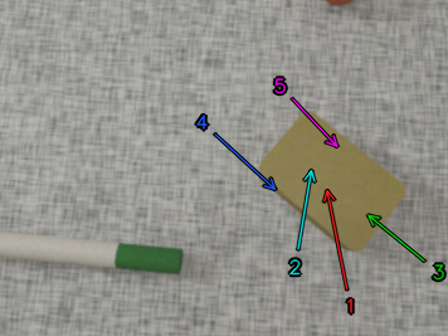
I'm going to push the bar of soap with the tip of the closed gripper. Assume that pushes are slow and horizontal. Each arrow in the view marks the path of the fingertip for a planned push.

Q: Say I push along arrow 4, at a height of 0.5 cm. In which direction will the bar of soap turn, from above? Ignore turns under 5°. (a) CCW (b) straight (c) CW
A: a
